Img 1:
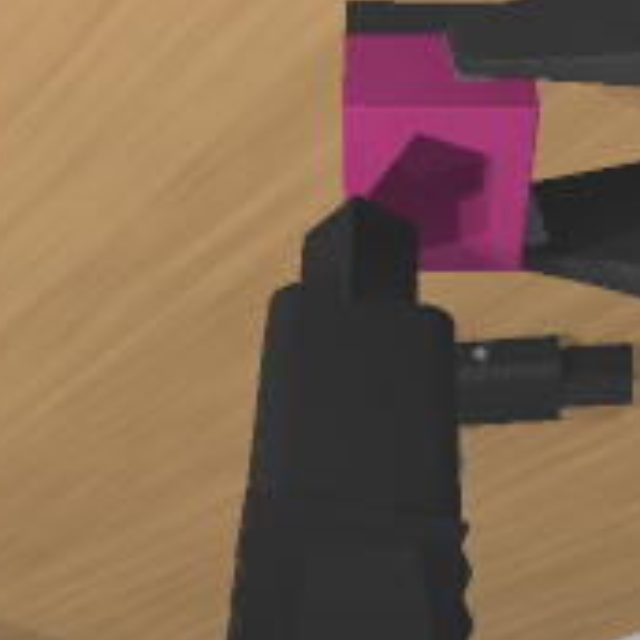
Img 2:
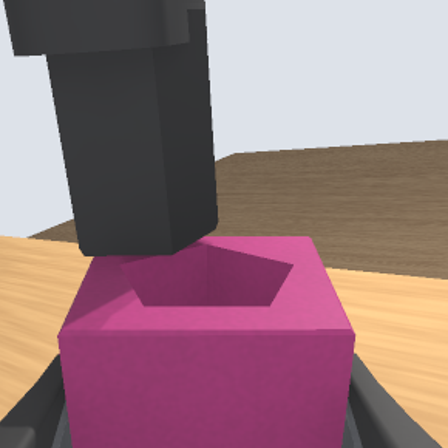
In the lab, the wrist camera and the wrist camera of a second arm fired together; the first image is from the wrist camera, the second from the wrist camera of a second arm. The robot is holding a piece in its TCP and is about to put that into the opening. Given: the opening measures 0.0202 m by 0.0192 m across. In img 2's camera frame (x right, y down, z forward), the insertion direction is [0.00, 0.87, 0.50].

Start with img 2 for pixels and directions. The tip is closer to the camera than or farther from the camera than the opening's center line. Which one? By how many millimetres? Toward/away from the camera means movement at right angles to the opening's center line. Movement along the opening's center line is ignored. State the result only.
12 mm farther

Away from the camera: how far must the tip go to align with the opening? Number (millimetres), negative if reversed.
-12
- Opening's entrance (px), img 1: [436, 195]
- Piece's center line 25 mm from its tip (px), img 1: [358, 353]
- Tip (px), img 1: [363, 243]

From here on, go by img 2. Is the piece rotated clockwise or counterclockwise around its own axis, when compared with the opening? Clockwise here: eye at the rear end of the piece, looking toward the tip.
Clockwise

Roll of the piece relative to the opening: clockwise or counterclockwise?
Clockwise
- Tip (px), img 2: [144, 237]
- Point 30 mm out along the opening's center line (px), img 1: [443, 317]
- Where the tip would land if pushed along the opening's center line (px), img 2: [144, 242]
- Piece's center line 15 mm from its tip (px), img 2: [128, 108]
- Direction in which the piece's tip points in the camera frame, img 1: [0.03, -0.82, 0.57]
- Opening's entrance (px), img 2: [206, 275]
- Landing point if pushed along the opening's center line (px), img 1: [363, 240]
